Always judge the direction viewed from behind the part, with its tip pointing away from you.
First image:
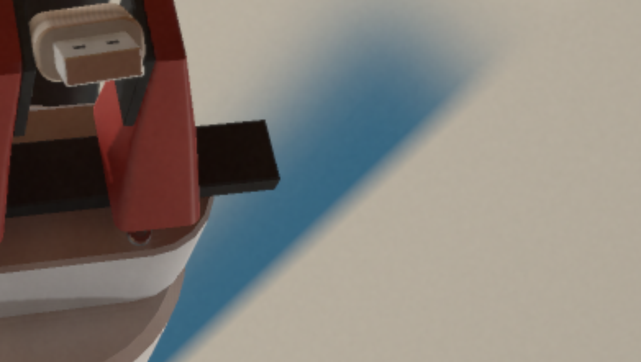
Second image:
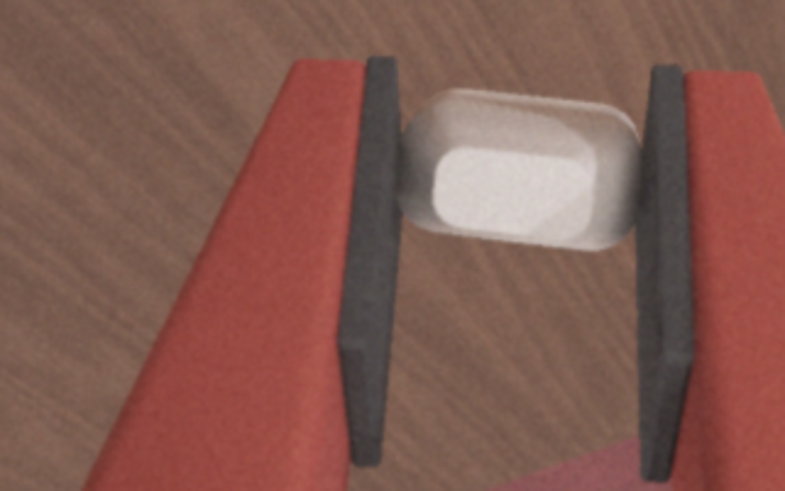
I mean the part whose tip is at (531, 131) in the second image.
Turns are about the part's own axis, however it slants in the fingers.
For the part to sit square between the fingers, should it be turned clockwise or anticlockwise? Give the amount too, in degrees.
Anticlockwise, 4.2 degrees
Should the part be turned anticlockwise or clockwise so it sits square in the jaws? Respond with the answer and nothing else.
Anticlockwise
